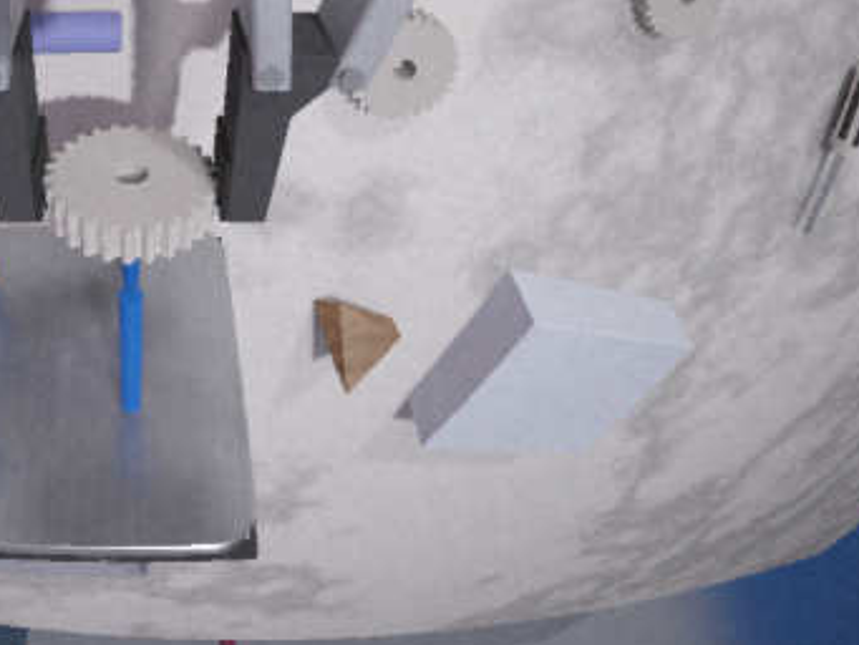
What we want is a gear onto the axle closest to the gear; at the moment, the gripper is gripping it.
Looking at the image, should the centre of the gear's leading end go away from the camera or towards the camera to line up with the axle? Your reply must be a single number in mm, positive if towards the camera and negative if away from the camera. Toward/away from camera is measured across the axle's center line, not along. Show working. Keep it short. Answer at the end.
Leading end at (130, 204), axle at (130, 294)
Gap along the axis ≈ 25.4 mm
Pushed straight on, it lands at (130, 283)
Its miss has a component of 11.1 px away from the camera
Scale that way ≈ 3.0 px/mm
Offset = 11.1 / 3.0 = 3.7 mm
Final answer: 3.7

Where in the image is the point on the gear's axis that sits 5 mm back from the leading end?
(130, 186)

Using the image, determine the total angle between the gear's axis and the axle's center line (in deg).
0°
